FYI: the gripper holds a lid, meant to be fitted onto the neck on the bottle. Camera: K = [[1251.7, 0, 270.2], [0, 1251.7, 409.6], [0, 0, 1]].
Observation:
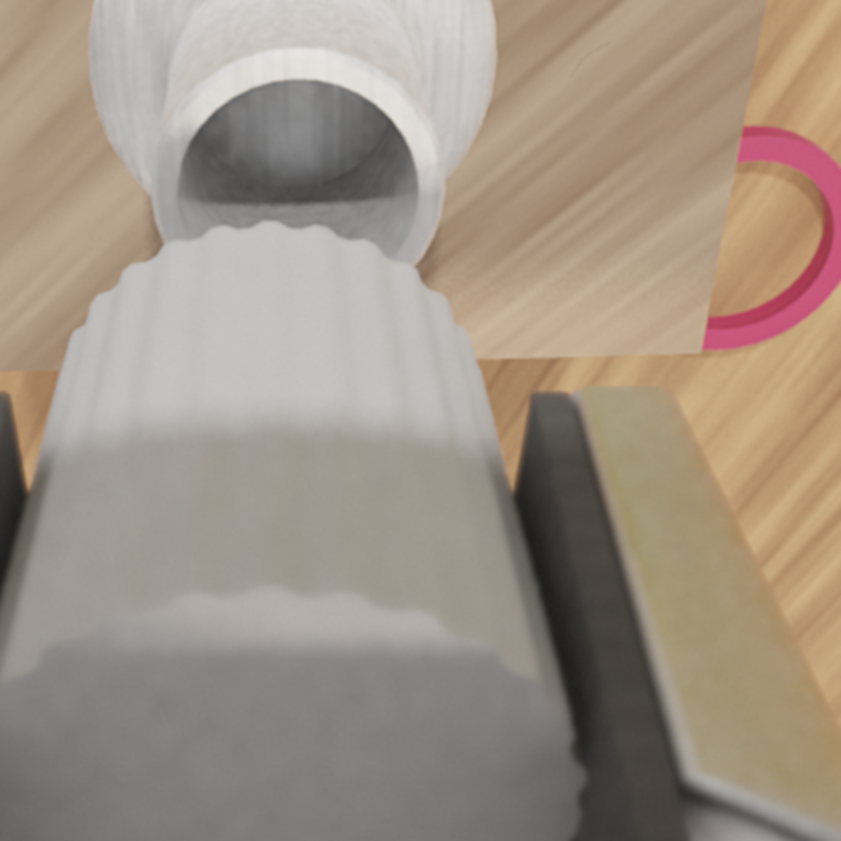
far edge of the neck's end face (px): [299, 324]
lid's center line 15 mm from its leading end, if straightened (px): [270, 581]
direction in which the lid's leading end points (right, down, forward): [0.00, -0.56, 0.83]
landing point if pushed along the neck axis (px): [270, 329]
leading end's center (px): [270, 414]
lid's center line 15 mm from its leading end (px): [270, 581]
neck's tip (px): [297, 196]

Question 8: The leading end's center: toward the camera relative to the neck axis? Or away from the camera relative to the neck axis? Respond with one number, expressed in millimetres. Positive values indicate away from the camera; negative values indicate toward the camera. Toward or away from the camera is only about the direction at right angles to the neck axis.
9.6

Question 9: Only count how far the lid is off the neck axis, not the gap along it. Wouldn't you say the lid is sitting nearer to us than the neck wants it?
No
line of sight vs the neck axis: 24 degrees
